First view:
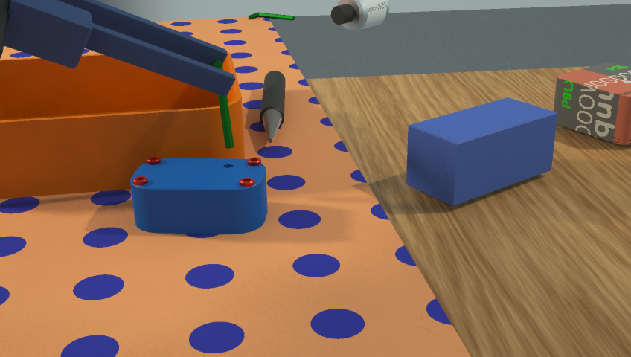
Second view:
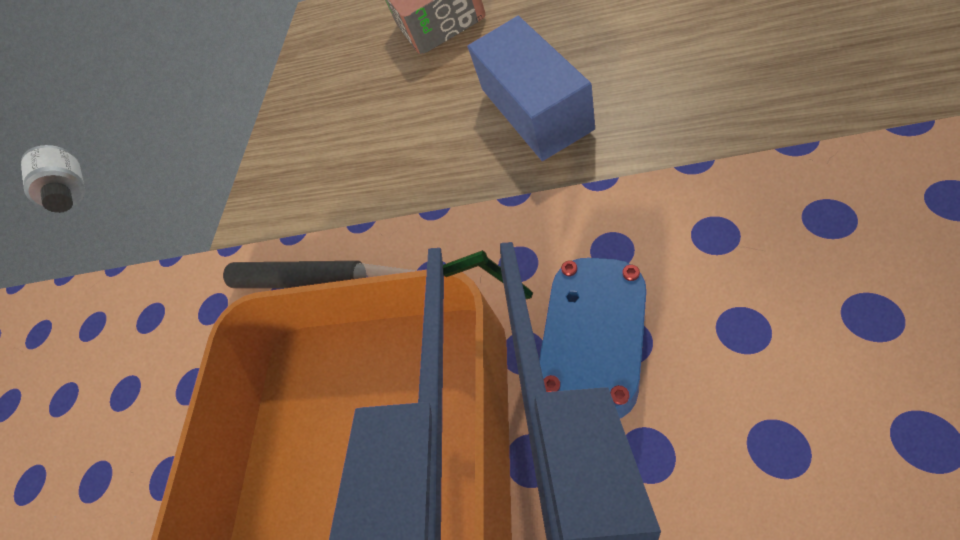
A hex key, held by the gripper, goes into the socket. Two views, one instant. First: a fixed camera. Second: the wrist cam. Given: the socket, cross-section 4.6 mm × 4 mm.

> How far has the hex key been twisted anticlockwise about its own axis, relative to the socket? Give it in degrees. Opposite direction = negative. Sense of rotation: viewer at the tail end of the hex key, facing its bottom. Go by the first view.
18
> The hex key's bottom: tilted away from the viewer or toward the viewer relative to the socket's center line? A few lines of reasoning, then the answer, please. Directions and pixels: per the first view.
If it were straight, the hex key would be seen about 69° from end-on
It's seen about 83° from end-on
Its tail end leans 83 - 69 = 14° away from the viewer, so its bottom points toward the viewer
=> toward
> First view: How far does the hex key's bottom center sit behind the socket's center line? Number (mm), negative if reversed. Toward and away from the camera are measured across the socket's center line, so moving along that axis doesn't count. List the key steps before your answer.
The first view: bottom at (229, 147), socket at (228, 165)
The second view: bottom at (528, 294), socket at (572, 296)
Let g be the gap along the axis, d the offset away from the first view's camera, and s the offset to the right in the first view
s ≈ 1.1 mm
In the first view it looks 7.6 mm out along the axis: 0.93 g + 0.38 d = 7.6
In the second view it looks -14.9 mm across the axis (right is positive): -0.98 d + 0.17 s = -14.9
Solving: g = 1.9 mm, d = 15.4 mm
=> 15.4
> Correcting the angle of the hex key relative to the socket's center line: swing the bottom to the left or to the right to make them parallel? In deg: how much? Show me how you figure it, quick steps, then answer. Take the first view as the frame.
Bottom at (229, 147)
30 mm back along its center line: (219, 78)
If it were straight, that would be at (225, 80)
The difference has a component of 5.9 px to the left
At about 2.39 px/mm, that's 5.9 / 2.39 = 2.5 mm
Its tail end leans asin(2.5 / 30) = 5° that way, so its bottom points to the right
=> left, 5°
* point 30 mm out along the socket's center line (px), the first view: (223, 96)
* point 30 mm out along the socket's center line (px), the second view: (562, 255)
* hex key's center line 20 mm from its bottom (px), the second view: (503, 276)
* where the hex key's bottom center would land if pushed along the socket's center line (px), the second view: (529, 296)
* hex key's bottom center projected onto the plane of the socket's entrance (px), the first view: (230, 152)
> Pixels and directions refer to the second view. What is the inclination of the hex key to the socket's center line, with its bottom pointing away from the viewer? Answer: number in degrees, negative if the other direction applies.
1
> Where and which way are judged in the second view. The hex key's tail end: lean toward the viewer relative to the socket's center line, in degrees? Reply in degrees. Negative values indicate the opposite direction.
1
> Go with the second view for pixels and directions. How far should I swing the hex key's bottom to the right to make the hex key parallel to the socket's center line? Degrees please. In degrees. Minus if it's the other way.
-15
